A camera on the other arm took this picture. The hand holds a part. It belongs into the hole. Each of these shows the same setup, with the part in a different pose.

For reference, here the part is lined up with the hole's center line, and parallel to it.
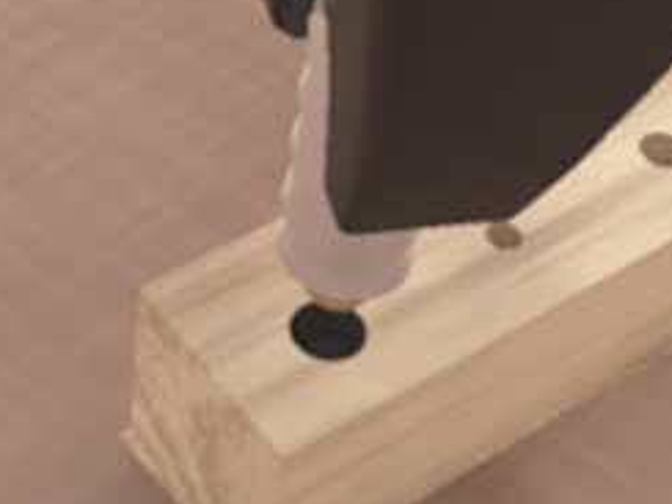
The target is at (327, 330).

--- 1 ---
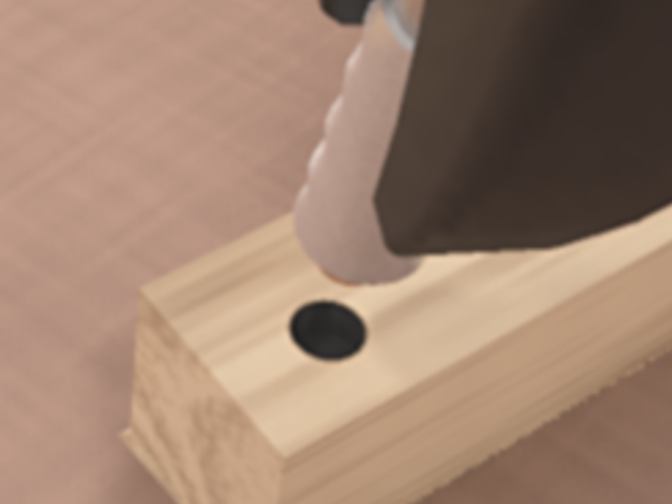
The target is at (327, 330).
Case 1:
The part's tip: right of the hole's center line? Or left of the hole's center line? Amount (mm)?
right, 0.6 mm

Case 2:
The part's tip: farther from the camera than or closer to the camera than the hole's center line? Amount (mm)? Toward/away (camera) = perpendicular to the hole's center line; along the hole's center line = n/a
farther, 1.2 mm

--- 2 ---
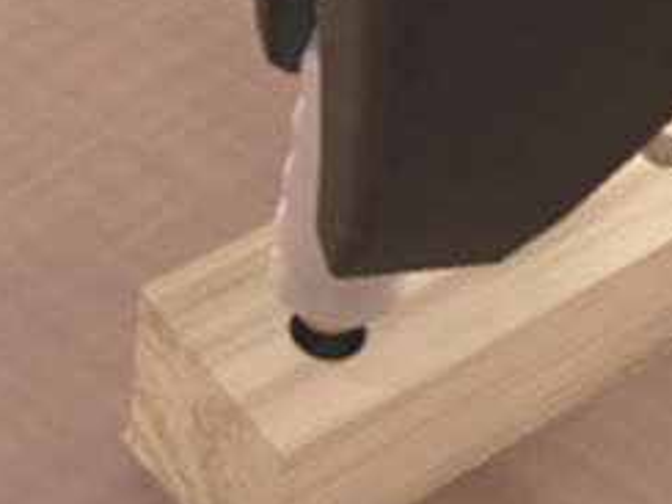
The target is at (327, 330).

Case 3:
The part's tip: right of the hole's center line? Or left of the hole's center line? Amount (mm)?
left, 0.4 mm

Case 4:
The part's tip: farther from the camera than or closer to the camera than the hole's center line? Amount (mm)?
closer, 0.1 mm

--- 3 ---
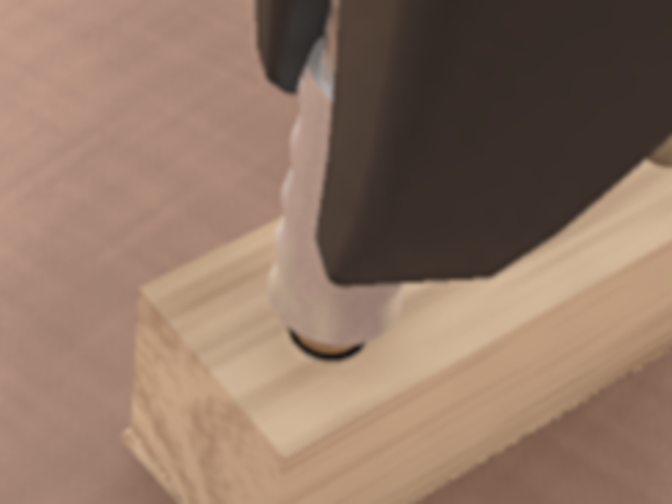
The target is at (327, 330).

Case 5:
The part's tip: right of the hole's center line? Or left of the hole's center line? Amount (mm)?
left, 0.1 mm

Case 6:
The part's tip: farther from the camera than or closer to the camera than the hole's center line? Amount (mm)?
farther, 0.5 mm

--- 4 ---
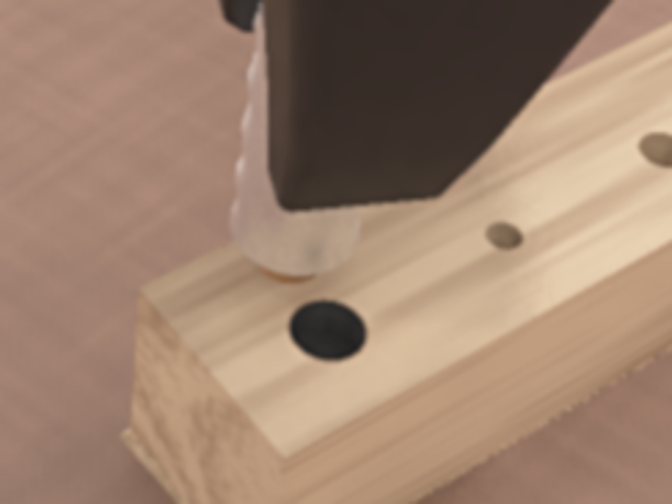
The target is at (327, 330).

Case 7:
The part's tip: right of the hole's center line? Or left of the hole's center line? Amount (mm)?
left, 6.0 mm

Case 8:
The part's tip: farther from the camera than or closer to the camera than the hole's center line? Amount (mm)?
farther, 9.5 mm

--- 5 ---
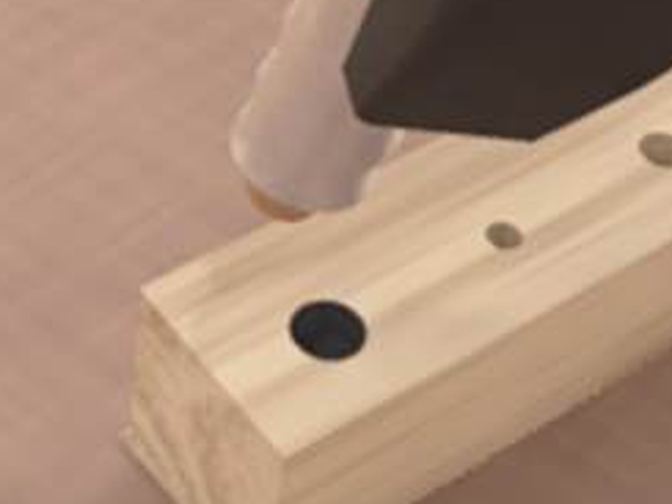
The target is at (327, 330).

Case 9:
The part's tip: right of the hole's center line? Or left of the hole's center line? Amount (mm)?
left, 7.7 mm

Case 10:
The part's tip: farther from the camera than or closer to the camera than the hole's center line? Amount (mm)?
closer, 3.4 mm

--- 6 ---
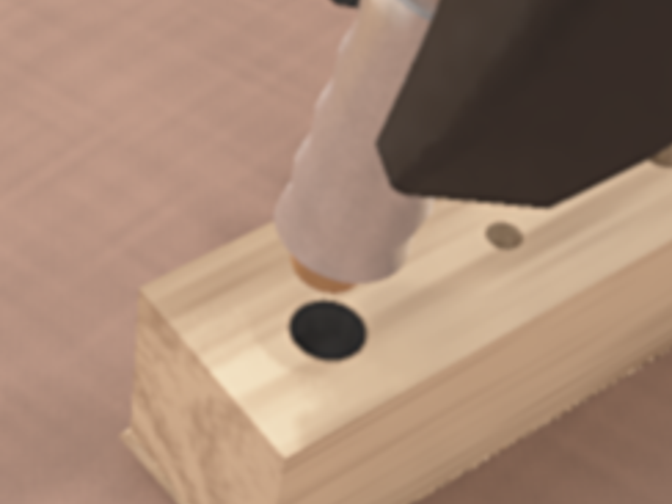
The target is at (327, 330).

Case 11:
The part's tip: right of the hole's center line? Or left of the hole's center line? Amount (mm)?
left, 1.7 mm

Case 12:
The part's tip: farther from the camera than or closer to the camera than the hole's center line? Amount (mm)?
farther, 0.1 mm

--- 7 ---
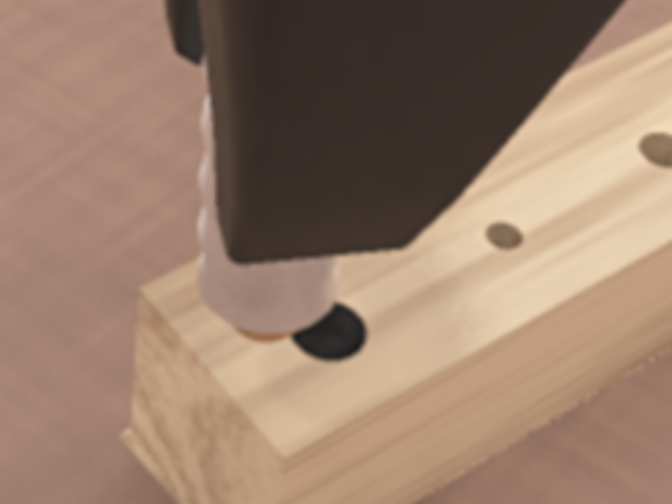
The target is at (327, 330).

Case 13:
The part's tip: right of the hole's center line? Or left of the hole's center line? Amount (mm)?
left, 7.3 mm

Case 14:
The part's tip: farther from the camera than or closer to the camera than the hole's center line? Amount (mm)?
closer, 6.3 mm
